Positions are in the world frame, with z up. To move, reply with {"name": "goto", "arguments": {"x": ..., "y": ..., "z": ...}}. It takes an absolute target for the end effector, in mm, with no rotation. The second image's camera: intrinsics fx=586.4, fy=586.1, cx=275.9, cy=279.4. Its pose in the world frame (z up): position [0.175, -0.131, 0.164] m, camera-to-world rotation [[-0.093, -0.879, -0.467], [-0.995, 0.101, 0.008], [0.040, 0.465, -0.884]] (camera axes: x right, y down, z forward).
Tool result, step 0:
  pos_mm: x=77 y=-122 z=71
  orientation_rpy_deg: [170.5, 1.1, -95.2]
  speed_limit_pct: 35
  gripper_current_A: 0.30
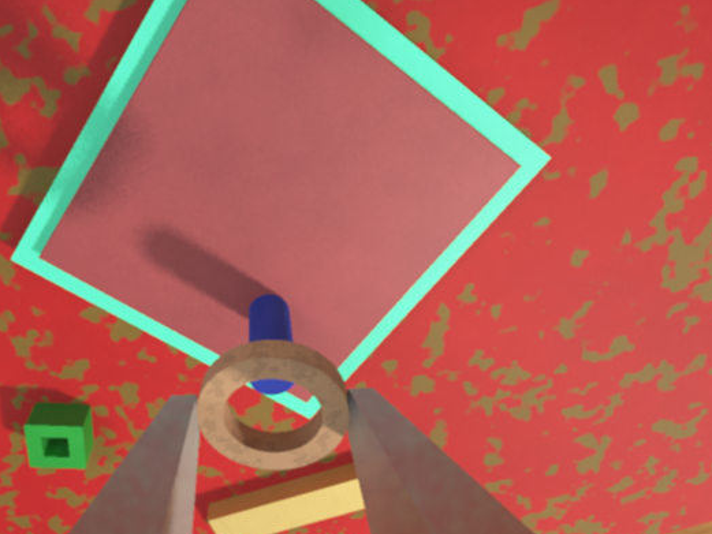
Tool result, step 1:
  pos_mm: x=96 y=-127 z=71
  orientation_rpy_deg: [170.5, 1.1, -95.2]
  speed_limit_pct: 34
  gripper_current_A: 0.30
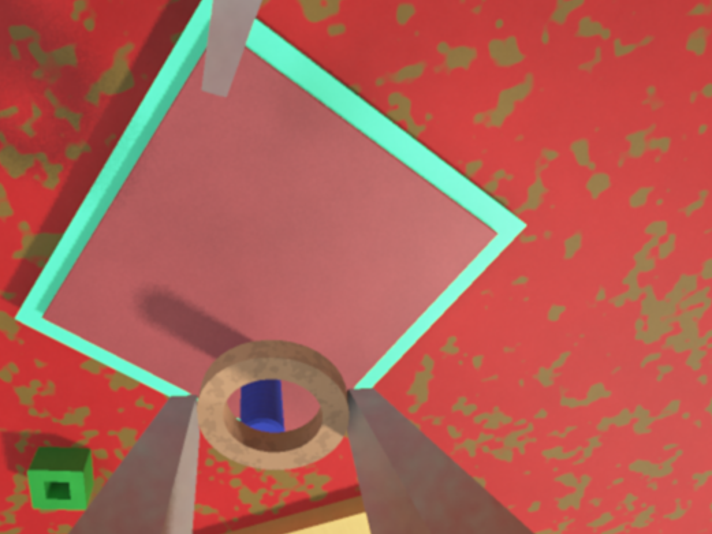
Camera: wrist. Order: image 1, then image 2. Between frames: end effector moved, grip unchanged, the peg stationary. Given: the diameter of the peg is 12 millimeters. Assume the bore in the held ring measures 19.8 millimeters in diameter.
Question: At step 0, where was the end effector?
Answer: x=77 y=-122 z=71
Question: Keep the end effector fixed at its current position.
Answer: {"name": "goto", "arguments": {"x": 96, "y": -127, "z": 71}}
